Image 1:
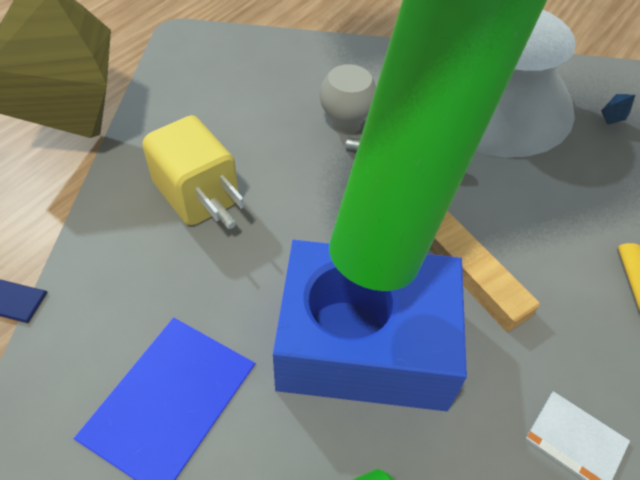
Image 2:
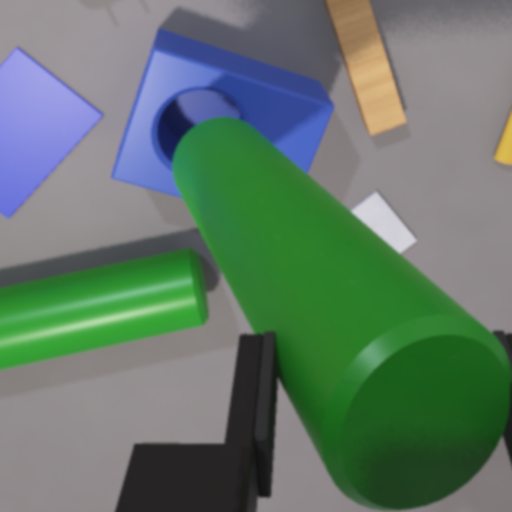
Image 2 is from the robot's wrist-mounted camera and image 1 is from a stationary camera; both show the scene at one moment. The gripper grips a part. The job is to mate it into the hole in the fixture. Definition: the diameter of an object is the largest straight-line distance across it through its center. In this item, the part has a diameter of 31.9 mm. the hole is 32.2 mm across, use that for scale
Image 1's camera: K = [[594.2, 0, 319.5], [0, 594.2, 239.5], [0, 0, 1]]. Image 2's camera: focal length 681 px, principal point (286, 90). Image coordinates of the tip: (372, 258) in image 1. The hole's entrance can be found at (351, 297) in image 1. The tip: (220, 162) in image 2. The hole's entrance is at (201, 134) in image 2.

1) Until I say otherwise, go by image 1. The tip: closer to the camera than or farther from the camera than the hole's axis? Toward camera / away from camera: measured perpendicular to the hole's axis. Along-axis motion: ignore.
farther

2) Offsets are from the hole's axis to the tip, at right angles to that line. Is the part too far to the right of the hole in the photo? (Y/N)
Y

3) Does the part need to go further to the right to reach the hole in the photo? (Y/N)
N

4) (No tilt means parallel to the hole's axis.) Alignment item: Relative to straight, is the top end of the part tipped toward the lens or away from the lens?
The top end is tipped 10° away from the lens.

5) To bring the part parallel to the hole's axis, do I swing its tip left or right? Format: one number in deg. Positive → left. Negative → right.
-8
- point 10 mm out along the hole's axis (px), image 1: (353, 283)
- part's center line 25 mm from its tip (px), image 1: (393, 205)
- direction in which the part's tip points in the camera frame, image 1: [-0.20, 0.69, 0.69]
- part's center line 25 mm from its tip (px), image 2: (239, 187)
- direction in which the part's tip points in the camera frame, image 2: [-0.32, -0.19, 0.93]
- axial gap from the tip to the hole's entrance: 25.1 mm
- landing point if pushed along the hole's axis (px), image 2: (217, 135)
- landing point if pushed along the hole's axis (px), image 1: (365, 296)
